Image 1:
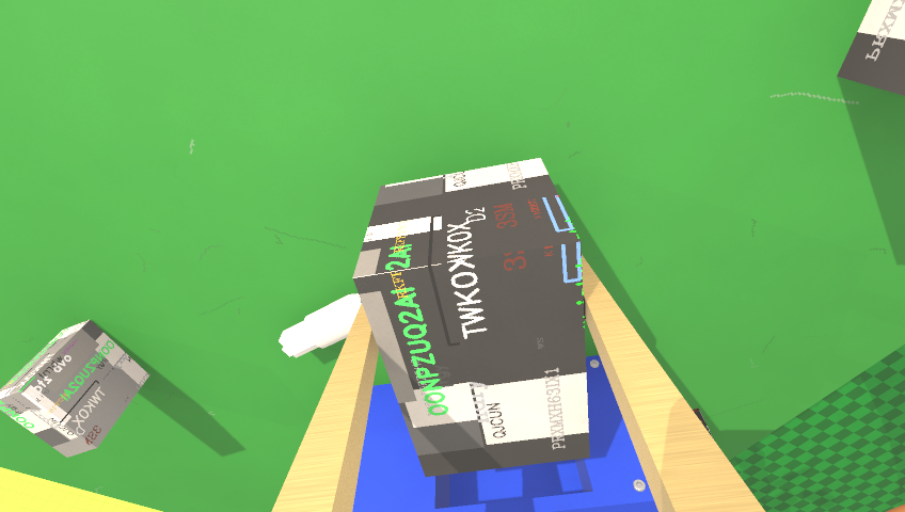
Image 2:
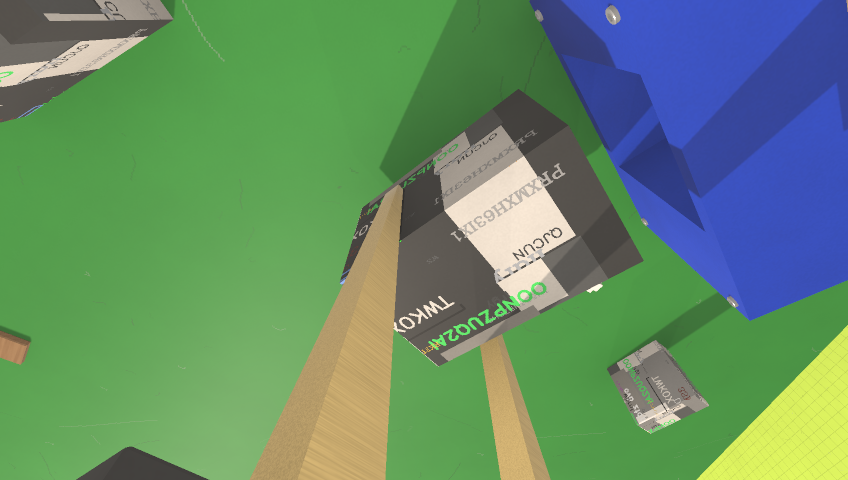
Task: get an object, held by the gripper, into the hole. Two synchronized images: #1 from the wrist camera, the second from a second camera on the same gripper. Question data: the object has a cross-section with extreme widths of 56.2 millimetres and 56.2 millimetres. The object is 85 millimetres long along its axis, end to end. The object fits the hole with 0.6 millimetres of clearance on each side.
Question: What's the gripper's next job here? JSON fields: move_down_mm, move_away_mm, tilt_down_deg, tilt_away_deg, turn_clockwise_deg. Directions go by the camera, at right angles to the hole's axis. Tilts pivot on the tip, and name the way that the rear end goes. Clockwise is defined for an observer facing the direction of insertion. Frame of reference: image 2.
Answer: {"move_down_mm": 0.0, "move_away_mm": 0.0, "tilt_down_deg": 0, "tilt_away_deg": 0, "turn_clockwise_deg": 0}
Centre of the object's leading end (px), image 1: [498, 401]
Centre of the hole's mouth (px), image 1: [504, 432]
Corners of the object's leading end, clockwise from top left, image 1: [430, 359], [556, 341], [589, 457], [425, 477]
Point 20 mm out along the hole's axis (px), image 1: [498, 399]
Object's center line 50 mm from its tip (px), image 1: [479, 301]
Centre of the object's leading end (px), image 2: [575, 166]
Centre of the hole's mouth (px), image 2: [626, 134]
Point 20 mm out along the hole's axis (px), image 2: [573, 168]
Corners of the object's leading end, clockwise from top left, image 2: [518, 88], [568, 125], [643, 260], [579, 190]
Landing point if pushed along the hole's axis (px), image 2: [626, 134]
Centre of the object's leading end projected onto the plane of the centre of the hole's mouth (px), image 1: [504, 432]
